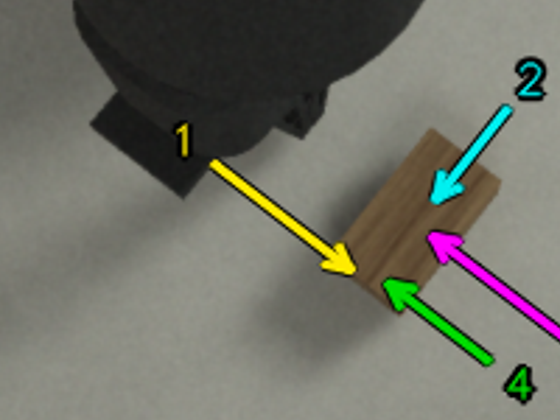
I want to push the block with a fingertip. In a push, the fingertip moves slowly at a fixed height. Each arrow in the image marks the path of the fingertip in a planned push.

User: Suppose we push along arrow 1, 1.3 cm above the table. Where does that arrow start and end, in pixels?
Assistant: From (214, 164) to (349, 269)

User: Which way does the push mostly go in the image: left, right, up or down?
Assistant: right

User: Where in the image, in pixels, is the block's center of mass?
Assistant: (415, 223)

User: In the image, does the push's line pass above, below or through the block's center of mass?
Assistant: Below it

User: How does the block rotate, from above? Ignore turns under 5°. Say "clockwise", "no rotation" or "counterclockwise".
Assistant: counterclockwise
